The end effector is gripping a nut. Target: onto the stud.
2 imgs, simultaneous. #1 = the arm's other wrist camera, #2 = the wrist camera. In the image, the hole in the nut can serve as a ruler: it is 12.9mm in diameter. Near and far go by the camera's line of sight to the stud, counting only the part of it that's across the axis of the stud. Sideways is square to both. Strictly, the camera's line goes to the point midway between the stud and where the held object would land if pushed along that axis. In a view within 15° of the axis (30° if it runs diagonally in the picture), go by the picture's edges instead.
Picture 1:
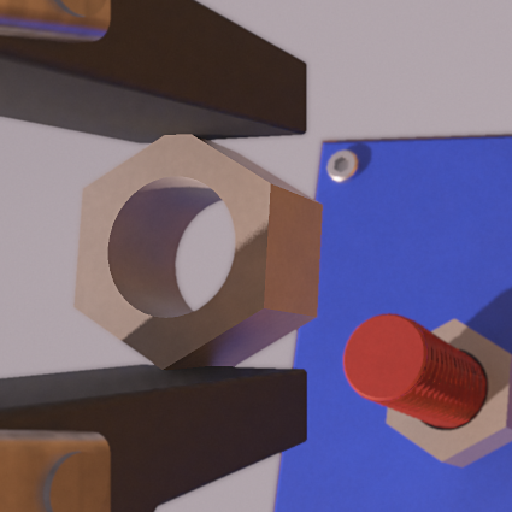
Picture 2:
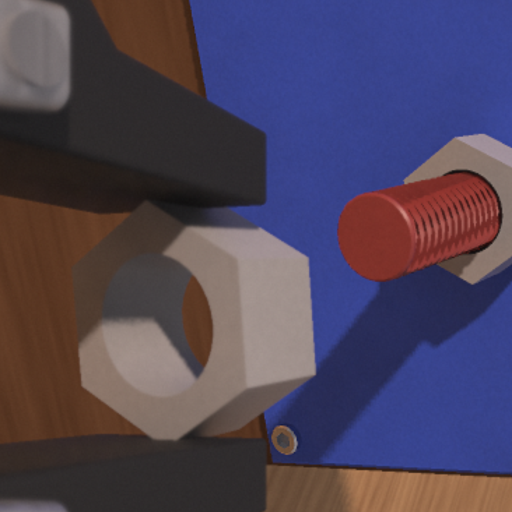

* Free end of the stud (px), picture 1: (383, 356)
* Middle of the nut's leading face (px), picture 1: (233, 261)
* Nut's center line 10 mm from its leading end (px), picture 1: (171, 246)
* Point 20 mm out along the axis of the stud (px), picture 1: (313, 319)
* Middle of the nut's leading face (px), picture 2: (233, 317)
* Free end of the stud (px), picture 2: (374, 238)
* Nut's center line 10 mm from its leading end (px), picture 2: (157, 325)
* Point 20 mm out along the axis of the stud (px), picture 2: (277, 266)
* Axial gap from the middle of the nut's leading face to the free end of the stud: 32.0 mm
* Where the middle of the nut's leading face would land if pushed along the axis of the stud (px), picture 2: (398, 261)
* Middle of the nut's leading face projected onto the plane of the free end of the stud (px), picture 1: (363, 332)
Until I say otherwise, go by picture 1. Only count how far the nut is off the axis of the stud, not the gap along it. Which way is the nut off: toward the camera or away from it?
Away from the camera, 4.2 mm.
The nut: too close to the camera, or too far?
Too far
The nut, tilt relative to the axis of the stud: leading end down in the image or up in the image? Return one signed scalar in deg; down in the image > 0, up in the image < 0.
-8.4
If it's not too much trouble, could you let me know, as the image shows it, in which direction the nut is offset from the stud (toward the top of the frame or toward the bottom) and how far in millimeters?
Toward the top of the frame, 1.5 mm
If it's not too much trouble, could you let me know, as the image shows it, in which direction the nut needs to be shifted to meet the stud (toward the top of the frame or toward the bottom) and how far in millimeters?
Toward the bottom of the frame, 1.5 mm
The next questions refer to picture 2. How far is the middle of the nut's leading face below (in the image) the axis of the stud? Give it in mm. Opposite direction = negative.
3.7
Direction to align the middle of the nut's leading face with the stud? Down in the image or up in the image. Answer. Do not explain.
Up
